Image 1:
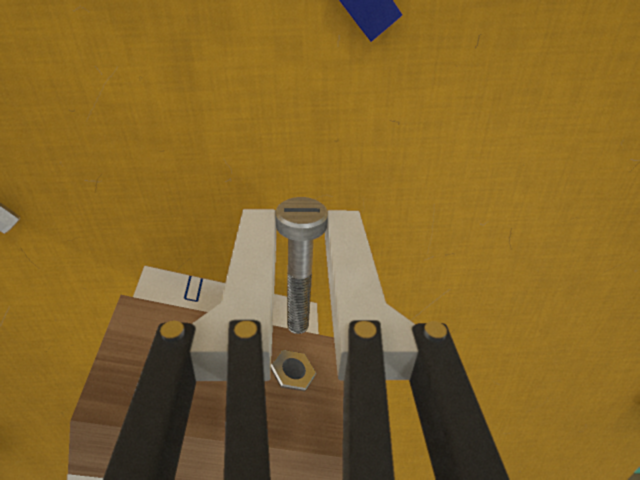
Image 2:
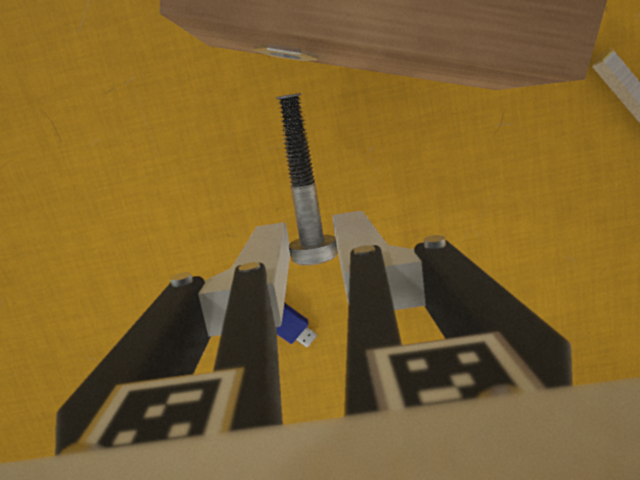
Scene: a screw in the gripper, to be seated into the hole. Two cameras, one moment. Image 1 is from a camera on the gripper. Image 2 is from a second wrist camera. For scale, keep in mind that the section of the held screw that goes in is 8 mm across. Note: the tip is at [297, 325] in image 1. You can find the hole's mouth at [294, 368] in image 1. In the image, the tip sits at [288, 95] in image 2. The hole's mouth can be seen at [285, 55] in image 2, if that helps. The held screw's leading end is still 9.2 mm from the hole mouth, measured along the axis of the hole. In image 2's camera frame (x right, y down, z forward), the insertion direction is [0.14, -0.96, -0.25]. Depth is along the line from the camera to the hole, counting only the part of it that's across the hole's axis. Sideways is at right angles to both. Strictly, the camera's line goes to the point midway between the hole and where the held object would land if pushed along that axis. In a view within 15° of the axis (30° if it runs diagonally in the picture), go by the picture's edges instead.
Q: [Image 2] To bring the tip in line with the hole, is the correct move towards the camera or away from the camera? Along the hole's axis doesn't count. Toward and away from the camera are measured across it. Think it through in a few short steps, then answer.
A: Image 2: tip at [288, 95], hole at [285, 55]
Image 1: tip at [297, 325], hole at [294, 368]
Let g be the gap along the axis, d the offset away from image 2's camera, and s the offset to the right in image 2
s ≈ 2.2 mm
In image 2 it looks 10.3 mm out along the axis: 0.99 g + 0.1 d = 10.3
In image 1 it looks 13.3 mm out along the axis: 0.62 g + 0.73 d - 0.28 s = 13.3
Solving: g = 9.3 mm, d = 11.2 mm
So: Towards
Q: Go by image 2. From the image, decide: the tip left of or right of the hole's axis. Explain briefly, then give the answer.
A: Tip at [288, 95], hole at [285, 55]
Gap along the axis ≈ 9.2 mm
Pushed straight in, it lands at [292, 61]
Its miss has a component of 8.0 px right
Scale that way ≈ 3.7 px/mm
Offset = 8.0 / 3.7 = 2.2 mm
So: Right
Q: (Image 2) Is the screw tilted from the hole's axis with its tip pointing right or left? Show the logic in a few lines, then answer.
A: Tip at [288, 95]
50 mm back along its center line: [314, 257]
If it were straight, that would be at [268, 258]
The difference has a component of 46.1 px right
At about 3.15 px/mm, that's 46.1 / 3.15 = 14.6 mm
Its tail end leans asin(14.6 / 50) = 17° that way, so its tip points left
So: Left
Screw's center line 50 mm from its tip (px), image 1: [301, 210]
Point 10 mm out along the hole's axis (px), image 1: [303, 351]
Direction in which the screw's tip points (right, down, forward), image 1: [-0.04, 0.79, 0.61]
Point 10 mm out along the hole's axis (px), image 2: [280, 95]
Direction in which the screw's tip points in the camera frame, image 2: [-0.15, -0.95, -0.27]
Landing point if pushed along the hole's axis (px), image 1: [290, 341]
